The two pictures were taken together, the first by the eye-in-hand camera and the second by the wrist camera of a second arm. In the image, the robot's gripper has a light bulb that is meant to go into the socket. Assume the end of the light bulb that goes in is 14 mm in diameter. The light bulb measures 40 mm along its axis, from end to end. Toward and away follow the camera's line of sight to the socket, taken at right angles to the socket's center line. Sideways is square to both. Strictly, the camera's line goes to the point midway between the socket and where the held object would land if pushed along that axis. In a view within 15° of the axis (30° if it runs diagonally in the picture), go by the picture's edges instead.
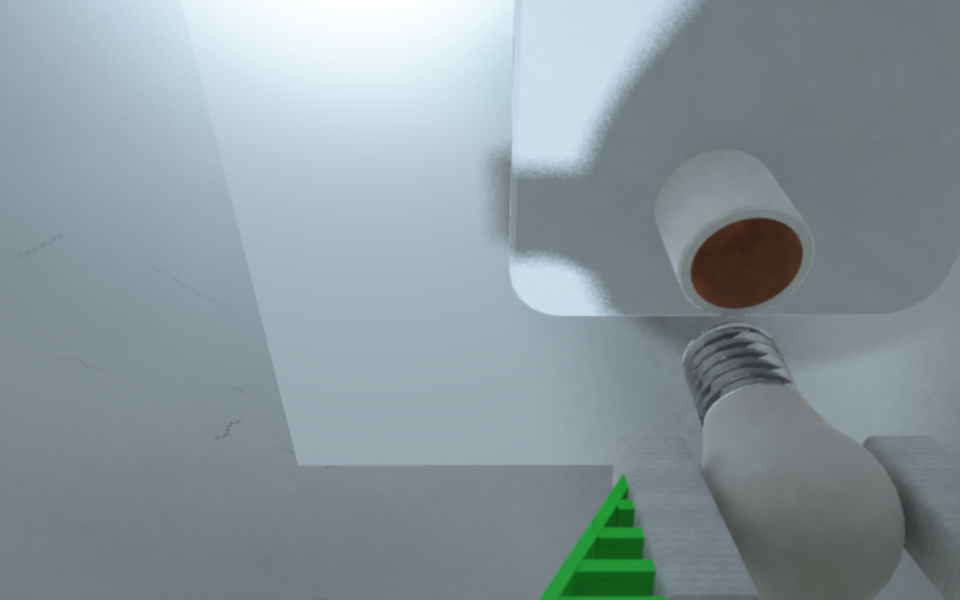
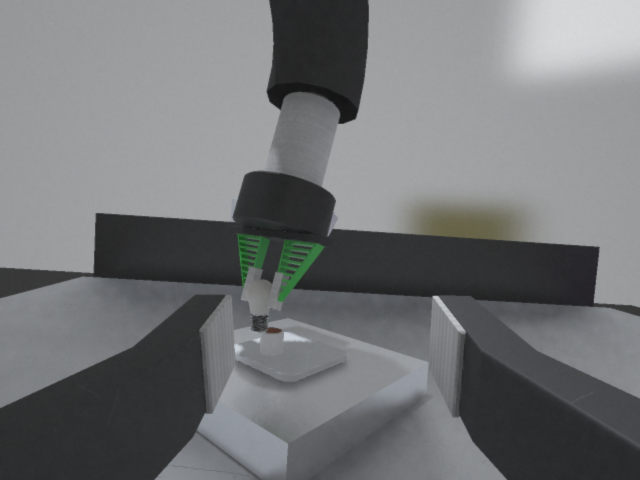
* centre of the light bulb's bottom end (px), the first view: (727, 354)
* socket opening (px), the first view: (746, 265)
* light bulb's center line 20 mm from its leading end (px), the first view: (770, 458)
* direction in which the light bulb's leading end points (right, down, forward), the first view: [0.00, -0.61, 0.79]
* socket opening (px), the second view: (272, 330)
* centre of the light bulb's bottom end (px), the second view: (258, 330)
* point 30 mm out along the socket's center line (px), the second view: (274, 293)
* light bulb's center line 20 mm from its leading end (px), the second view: (260, 304)
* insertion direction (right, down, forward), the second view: [-0.07, 1.00, 0.05]
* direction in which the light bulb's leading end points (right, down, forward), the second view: [-0.07, 1.00, 0.05]
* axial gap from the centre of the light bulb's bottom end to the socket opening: 3 mm
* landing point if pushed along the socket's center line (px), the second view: (258, 333)
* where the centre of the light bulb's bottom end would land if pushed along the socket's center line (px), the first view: (722, 343)
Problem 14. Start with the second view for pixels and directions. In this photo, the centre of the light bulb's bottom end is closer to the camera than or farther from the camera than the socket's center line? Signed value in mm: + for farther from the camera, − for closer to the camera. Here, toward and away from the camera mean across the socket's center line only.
-9
